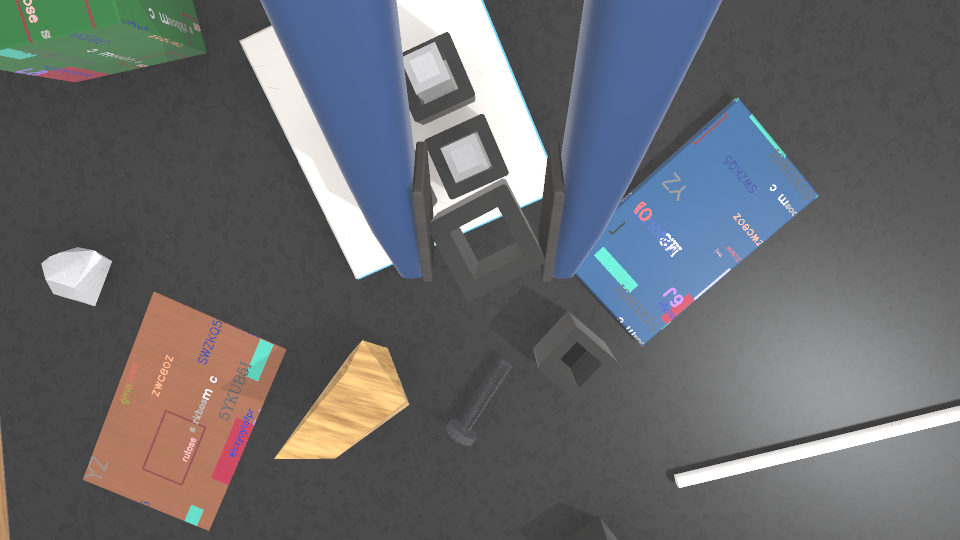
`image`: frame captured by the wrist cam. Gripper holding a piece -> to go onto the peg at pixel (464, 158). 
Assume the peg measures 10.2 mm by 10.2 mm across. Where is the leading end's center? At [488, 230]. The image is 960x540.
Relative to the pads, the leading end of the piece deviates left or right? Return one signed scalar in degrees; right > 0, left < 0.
2
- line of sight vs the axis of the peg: 2°
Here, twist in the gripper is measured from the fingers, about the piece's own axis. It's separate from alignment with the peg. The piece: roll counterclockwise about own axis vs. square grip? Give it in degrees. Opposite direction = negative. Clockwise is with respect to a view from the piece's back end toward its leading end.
28
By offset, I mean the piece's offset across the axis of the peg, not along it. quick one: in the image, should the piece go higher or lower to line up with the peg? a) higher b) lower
a
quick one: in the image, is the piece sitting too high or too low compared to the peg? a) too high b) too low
b
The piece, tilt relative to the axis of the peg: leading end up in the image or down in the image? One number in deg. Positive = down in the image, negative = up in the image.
-1
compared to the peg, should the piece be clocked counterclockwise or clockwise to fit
clockwise
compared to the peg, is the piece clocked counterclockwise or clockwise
counterclockwise
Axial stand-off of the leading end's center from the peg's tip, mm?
Unclear when looking along the axis: about 2 to 20 mm. A look from the side would help.
